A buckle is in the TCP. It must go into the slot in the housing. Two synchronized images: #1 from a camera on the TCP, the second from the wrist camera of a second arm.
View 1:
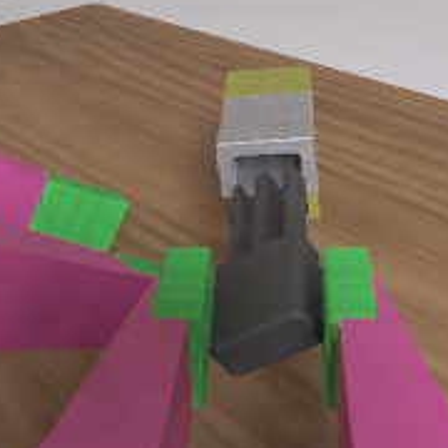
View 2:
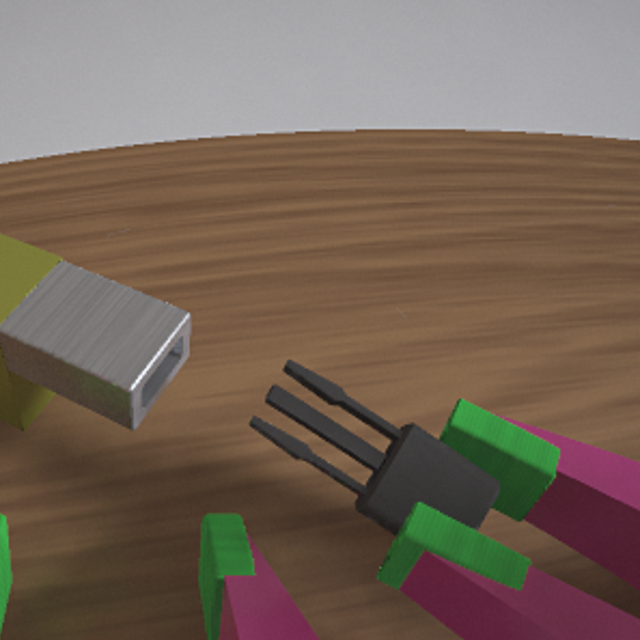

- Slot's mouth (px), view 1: (267, 169)
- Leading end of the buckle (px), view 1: (269, 183)
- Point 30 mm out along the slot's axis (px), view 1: (264, 224)
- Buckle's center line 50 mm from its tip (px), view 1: (266, 344)
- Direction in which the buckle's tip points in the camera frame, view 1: [-0.01, -0.63, 0.78]
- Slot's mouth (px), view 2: (162, 372)
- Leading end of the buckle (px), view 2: (268, 392)
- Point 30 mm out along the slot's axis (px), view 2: (286, 430)
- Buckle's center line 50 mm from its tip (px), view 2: (469, 524)
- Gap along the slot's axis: 0.0240 m
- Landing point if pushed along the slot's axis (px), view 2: (166, 345)
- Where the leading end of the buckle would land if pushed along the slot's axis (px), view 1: (270, 142)
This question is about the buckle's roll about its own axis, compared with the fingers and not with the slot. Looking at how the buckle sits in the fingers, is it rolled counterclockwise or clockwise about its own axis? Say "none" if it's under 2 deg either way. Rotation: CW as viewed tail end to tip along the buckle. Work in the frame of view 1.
Counterclockwise
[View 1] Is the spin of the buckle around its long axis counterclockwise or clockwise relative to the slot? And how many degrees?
Counterclockwise, 27 deg
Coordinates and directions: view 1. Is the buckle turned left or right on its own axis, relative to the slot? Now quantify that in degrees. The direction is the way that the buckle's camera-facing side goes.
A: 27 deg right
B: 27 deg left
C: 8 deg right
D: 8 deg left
B
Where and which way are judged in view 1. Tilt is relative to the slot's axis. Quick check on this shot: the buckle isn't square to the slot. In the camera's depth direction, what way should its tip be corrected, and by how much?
Away from the camera, 11°
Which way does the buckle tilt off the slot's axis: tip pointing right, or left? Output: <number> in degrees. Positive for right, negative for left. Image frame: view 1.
-1
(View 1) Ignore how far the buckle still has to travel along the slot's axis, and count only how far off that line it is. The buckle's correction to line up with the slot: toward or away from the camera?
Away
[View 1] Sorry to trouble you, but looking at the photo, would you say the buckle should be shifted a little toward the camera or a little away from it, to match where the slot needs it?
away
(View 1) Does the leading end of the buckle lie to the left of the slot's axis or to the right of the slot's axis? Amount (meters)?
Right, 0.0006 m
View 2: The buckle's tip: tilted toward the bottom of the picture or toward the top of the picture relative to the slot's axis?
Up
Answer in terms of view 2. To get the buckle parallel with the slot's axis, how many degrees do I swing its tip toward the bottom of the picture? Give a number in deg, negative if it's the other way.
7
